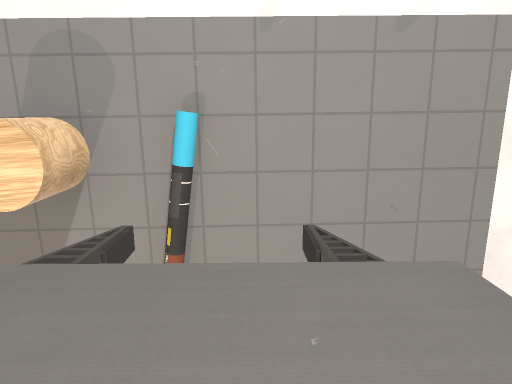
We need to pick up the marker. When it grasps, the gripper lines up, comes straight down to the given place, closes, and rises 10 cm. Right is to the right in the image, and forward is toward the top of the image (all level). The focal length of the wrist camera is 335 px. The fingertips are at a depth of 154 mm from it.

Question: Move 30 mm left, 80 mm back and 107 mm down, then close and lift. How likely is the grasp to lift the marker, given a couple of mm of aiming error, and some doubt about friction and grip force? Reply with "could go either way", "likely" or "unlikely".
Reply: could go either way

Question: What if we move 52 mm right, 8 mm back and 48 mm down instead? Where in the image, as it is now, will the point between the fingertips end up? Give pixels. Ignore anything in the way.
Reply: [312, 221]

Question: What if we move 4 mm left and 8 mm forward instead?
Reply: [210, 221]

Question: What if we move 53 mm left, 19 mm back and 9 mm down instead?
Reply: [112, 268]

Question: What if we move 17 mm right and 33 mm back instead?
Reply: [256, 300]
